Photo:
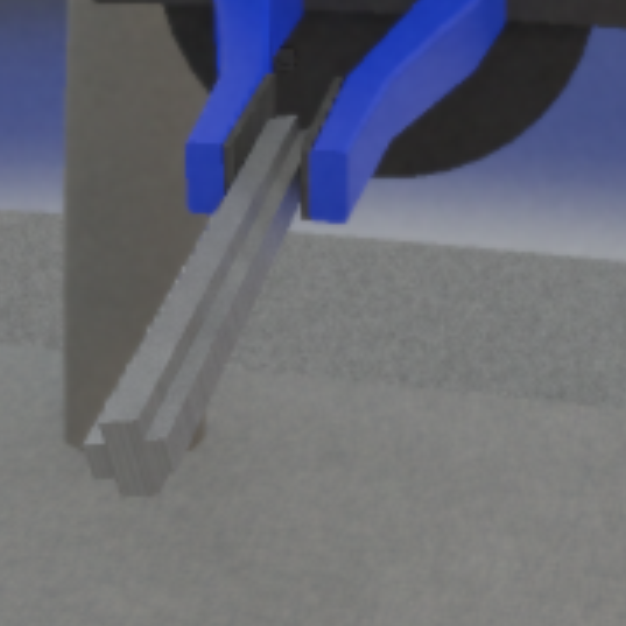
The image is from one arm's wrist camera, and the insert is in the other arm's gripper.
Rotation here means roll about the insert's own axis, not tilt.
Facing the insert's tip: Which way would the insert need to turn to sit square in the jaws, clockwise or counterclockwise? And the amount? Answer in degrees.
12° clockwise

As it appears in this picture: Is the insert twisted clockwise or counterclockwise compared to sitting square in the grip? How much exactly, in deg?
12° counterclockwise
